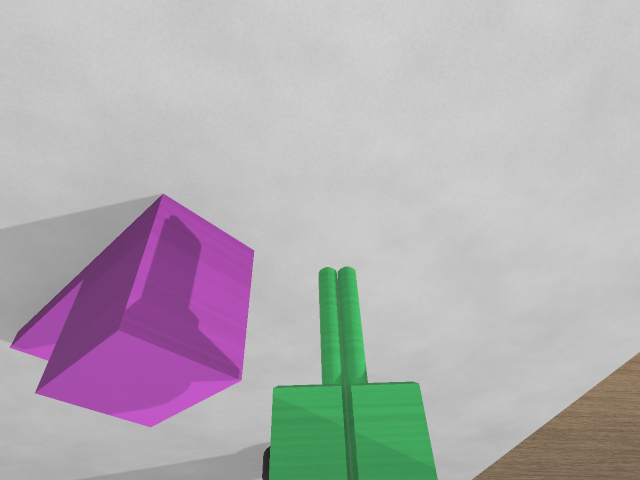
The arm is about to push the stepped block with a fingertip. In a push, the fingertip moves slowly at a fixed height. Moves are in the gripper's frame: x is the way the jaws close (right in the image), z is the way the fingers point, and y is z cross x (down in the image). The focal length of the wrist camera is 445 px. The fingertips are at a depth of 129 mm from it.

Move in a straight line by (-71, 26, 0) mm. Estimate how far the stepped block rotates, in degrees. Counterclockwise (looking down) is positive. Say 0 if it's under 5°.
12

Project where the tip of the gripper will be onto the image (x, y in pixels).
(119, 332)

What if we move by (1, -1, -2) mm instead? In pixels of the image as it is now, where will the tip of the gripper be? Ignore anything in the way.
(339, 281)

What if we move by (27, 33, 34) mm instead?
(398, 261)
